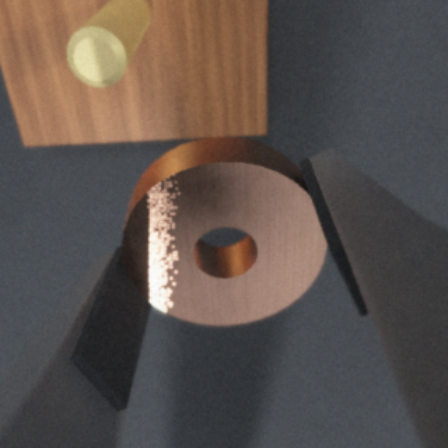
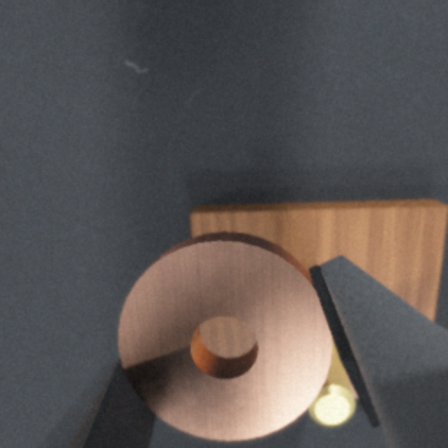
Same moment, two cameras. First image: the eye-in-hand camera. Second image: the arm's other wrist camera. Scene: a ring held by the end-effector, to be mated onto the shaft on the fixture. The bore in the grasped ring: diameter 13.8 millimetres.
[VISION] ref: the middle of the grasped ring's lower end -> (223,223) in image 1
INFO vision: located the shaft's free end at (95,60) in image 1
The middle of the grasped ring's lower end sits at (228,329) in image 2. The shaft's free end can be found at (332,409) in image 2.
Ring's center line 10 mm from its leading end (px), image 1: (225,249)
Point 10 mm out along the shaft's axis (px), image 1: (86,72)
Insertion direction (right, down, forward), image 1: [-0.05, -0.56, 0.83]
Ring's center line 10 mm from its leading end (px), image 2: (225,345)
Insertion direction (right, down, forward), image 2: [0.03, -0.41, 0.91]
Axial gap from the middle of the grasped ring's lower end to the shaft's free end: 19.6 mm
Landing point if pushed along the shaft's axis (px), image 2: (233,301)
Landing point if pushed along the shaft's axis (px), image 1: (221,184)
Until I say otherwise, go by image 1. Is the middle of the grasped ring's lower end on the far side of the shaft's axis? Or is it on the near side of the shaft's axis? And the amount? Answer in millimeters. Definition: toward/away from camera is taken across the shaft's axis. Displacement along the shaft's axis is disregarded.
Far side, 23.6 mm
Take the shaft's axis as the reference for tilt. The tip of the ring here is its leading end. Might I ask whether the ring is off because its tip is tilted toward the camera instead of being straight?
Yes
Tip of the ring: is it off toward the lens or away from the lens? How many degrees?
Toward the lens, 2°
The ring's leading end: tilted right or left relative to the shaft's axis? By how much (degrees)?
Left, 1°
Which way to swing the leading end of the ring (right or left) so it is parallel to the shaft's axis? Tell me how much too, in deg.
Right, 1°
